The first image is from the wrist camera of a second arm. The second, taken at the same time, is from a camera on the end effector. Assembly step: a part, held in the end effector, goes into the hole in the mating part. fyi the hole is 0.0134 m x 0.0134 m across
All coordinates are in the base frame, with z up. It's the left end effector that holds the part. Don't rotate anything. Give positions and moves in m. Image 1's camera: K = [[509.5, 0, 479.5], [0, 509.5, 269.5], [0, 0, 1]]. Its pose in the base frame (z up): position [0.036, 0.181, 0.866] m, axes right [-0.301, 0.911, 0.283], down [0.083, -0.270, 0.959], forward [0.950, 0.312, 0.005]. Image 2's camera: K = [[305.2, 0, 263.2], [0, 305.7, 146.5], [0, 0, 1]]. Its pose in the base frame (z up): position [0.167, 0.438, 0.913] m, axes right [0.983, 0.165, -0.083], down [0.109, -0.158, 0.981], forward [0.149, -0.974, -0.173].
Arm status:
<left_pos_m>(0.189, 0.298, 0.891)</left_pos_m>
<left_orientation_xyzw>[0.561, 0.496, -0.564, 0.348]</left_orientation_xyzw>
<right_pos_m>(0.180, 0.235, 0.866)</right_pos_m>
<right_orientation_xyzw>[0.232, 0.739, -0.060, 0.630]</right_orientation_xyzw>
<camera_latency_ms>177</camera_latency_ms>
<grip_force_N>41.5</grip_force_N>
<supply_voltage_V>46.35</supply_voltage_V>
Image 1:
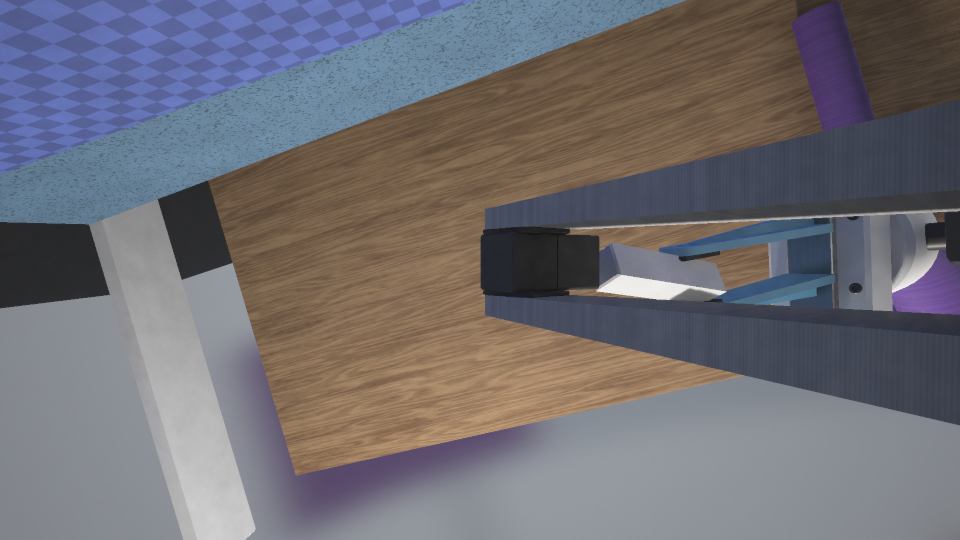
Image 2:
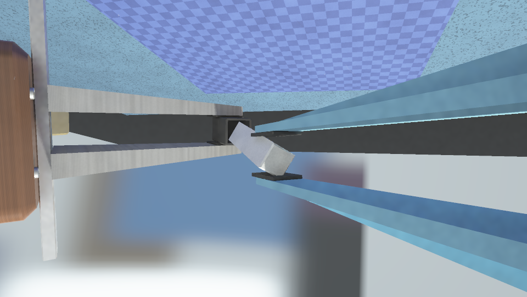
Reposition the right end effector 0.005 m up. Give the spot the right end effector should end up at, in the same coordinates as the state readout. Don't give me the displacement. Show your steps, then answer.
Now at (0.180, 0.235, 0.866)
Move by (0.000, 0.000, 0.005)
x: 0.180 + 0.000 = 0.180
y: 0.235 + 0.000 = 0.235
z: 0.866 + 0.005 = 0.871
Answer: (0.180, 0.235, 0.871)
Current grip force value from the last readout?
41.5 N
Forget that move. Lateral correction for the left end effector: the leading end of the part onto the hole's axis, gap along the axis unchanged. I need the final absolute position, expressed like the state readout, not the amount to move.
(0.190, 0.298, 0.889)
